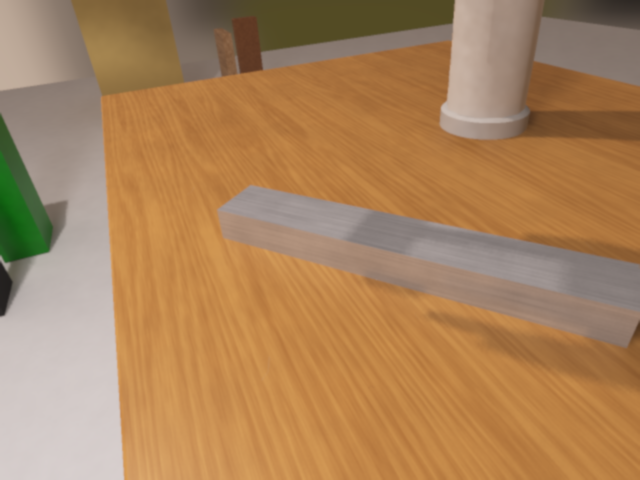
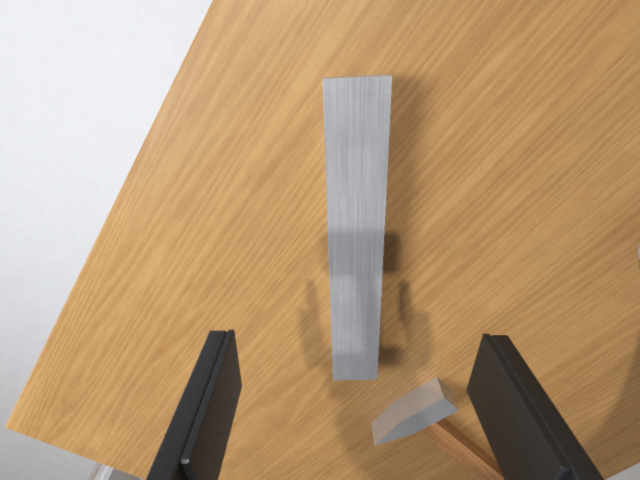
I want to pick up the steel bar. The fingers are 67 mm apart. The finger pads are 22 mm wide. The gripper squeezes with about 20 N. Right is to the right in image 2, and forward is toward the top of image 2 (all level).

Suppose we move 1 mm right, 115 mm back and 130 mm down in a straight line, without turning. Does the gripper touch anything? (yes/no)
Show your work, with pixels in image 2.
Path of the gripper's tip: (355, 360) to (336, 339)
Height above the table: 176 mm to 46 mm
Nothing is in the way.
Answer: no
